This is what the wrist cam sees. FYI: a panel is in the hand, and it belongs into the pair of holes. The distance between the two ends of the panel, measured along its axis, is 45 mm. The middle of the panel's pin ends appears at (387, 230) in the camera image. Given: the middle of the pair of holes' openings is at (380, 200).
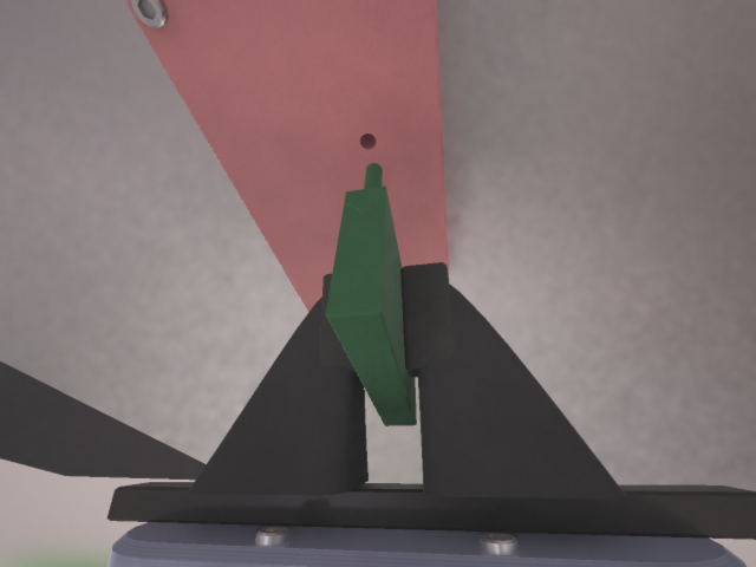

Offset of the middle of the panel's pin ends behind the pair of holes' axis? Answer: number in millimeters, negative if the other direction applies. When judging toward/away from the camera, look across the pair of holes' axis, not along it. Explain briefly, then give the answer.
Leading end at (387, 230), pair of holes at (380, 200)
Gap along the axis ≈ 15.0 mm
Pushed straight in, it lands at (388, 198)
Its miss has a component of 2.3 px toward the viewer
Scale that way ≈ 2.71 px/mm
Offset = 2.3 / 2.71 = 0.8 mm
So: -0.8

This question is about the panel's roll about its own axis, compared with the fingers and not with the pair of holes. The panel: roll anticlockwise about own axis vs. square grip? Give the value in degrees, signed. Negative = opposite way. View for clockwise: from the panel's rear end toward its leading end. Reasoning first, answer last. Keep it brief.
Across its leading end, its midline runs from (380, 231) to (394, 229)
Square in the fingers, that would run from (380, 231) to (394, 229)
So it's rolled about 0°
So: 0

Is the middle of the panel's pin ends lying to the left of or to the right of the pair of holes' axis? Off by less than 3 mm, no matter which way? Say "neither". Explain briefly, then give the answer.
Leading end at (387, 230), pair of holes at (380, 200)
Gap along the axis ≈ 15.0 mm
Pushed straight in, it lands at (388, 198)
Its miss has a component of 7.7 px to the right
Scale that way ≈ 3.23 px/mm
Offset = 7.7 / 3.23 = 2.4 mm
So: neither

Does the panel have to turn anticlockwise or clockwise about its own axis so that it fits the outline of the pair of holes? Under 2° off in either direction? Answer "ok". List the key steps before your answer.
Across its leading end, its midline runs from (380, 231) to (394, 229)
Matched to the pair of holes, that would run from (380, 231) to (394, 229)
So it's rolled about 0°
So: ok
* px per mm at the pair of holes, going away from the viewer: 2.7
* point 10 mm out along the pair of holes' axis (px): (379, 220)
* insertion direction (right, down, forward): [0.04, -0.76, 0.65]
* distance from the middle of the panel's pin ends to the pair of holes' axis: 2.5 mm
